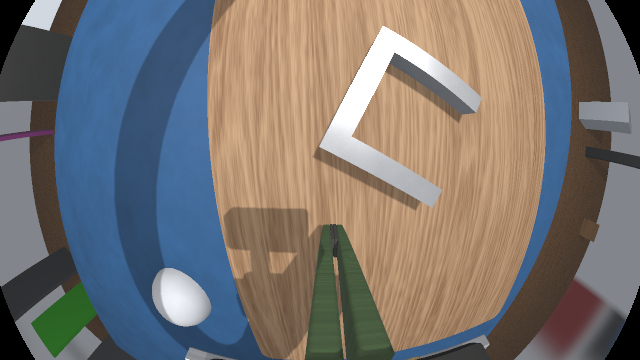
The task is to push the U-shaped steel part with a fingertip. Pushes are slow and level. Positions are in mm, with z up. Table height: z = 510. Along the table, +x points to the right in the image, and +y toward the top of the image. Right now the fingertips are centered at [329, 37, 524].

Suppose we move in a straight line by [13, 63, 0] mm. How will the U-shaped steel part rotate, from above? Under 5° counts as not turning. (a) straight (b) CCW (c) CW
c

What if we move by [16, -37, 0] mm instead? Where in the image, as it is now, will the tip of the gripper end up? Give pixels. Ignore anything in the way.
[352, 273]

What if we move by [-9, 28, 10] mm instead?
[319, 197]

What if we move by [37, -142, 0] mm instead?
[363, 345]
